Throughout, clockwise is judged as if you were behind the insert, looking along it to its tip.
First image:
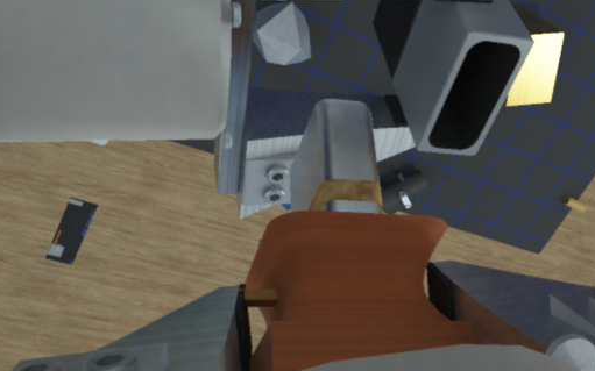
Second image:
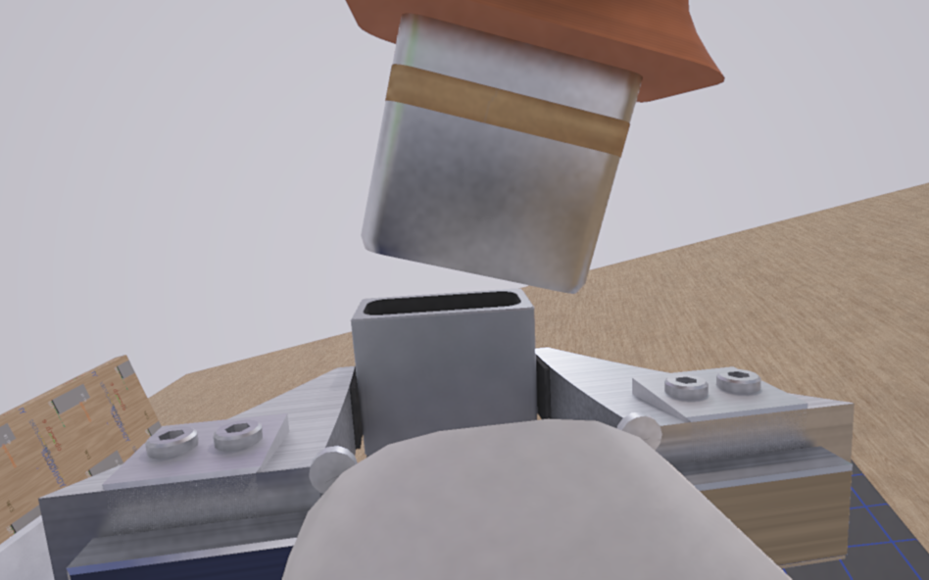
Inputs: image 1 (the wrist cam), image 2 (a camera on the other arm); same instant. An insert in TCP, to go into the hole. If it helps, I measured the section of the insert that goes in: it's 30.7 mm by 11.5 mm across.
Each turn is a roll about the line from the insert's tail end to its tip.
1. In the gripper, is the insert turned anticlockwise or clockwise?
clockwise
